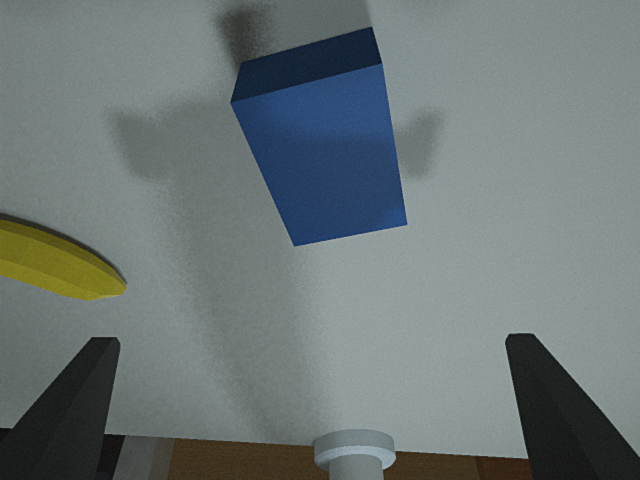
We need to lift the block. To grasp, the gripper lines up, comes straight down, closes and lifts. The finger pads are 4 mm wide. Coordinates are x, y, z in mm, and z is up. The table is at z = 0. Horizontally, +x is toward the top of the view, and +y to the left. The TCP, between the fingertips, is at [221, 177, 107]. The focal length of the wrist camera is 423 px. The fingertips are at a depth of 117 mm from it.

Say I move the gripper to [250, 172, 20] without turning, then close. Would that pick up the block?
Yes.

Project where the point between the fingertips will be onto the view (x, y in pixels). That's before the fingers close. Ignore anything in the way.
[327, 93]

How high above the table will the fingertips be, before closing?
20 mm
